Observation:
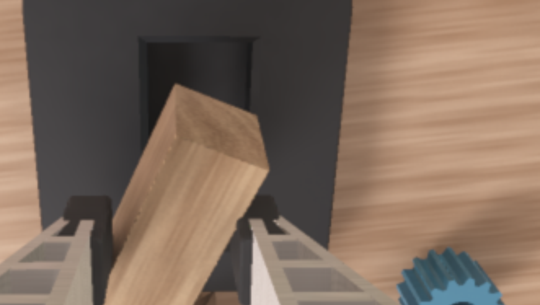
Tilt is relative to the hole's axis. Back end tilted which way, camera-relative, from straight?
Away from the camera.
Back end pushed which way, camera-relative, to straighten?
Toward the camera.
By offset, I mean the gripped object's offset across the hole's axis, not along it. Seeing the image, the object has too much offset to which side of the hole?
The left
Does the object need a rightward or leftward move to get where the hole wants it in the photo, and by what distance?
Rightward, 7 mm
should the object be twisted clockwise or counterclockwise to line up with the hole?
counterclockwise
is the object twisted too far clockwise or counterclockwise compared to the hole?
clockwise
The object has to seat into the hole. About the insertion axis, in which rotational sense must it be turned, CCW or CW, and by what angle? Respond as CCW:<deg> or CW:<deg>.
CCW:23.0
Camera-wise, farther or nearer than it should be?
Farther
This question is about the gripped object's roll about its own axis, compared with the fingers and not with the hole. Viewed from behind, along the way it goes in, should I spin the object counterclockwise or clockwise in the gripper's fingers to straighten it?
counterclockwise
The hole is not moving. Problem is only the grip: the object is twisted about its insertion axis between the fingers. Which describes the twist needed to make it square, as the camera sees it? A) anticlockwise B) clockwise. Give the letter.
A
